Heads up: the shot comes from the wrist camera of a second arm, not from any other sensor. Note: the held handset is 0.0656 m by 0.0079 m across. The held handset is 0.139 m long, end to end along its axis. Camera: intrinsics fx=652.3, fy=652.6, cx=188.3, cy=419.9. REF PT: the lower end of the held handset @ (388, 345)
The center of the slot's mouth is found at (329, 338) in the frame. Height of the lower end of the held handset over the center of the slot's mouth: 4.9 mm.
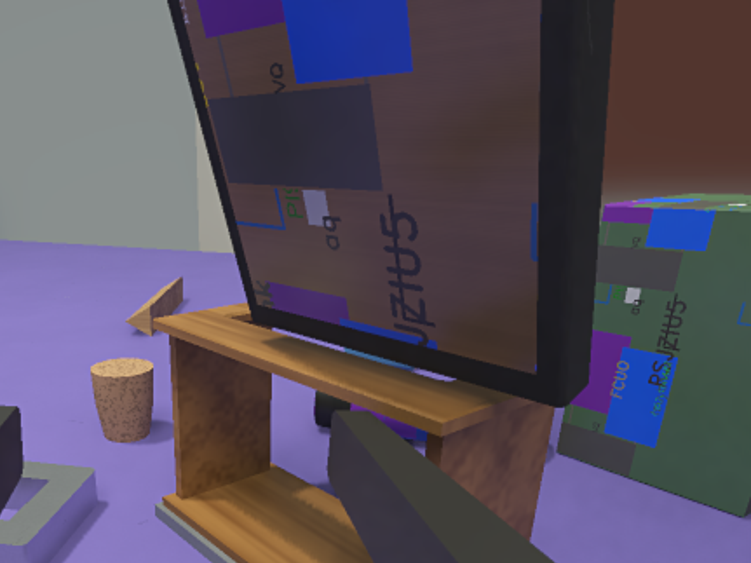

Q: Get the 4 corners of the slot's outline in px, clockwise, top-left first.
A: (224, 315), (251, 310), (478, 370), (446, 380)
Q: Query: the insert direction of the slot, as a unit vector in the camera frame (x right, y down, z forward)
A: [0.03, 0.93, 0.37]
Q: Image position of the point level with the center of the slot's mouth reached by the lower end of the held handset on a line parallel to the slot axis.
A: (386, 371)
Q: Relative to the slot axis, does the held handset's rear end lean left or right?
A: Left
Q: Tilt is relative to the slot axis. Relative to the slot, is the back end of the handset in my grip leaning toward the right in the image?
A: No
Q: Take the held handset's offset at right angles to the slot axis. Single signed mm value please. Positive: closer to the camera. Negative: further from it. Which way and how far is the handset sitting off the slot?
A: 22
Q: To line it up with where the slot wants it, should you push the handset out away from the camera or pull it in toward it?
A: Push out
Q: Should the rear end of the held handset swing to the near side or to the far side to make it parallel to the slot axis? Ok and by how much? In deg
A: Far side, 16 degrees
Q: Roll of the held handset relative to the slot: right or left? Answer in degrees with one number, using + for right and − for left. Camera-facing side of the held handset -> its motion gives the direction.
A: 4
